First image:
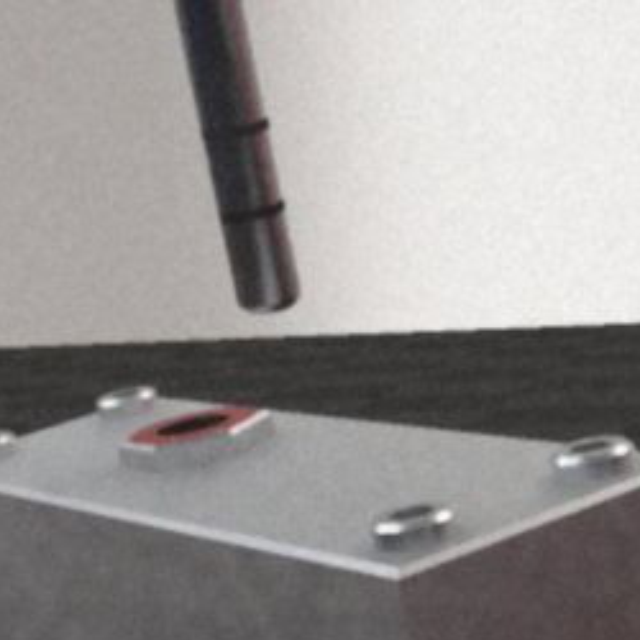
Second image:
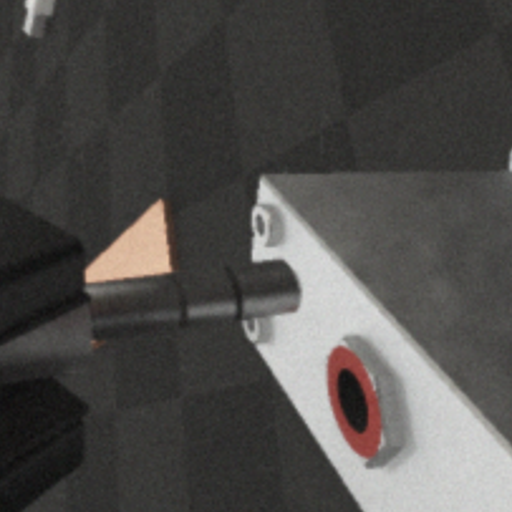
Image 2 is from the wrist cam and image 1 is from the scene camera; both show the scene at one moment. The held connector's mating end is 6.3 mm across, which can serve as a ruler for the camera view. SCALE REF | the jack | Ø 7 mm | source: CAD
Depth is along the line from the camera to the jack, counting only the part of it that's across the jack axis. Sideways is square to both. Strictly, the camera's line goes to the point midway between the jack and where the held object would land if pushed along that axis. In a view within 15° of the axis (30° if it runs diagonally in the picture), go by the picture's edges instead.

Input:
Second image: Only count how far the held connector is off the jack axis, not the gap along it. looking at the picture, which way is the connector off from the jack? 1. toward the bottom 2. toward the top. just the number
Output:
2
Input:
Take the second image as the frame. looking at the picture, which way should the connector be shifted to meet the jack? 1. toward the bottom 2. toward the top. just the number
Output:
1
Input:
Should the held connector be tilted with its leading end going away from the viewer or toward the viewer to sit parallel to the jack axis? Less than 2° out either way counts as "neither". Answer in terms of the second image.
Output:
Toward
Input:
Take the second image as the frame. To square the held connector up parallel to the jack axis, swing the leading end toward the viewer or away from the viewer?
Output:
Toward
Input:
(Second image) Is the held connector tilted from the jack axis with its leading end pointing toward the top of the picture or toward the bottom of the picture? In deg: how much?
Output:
Up, 5°
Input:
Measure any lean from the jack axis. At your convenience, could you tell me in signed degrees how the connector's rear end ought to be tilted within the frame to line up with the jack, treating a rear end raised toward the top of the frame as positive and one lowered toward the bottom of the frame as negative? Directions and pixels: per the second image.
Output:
+5°
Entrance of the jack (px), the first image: (192, 425)
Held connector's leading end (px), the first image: (272, 307)
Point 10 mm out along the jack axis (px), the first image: (167, 318)
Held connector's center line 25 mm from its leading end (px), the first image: (216, 38)
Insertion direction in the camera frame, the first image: [0.20, 0.92, 0.35]
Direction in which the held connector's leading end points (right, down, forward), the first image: [0.19, 0.88, 0.43]
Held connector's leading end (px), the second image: (292, 284)
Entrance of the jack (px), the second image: (352, 400)
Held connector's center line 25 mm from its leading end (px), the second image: (113, 308)
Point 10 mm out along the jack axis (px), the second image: (280, 404)
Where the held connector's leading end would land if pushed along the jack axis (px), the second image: (345, 282)
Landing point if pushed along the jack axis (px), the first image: (288, 384)
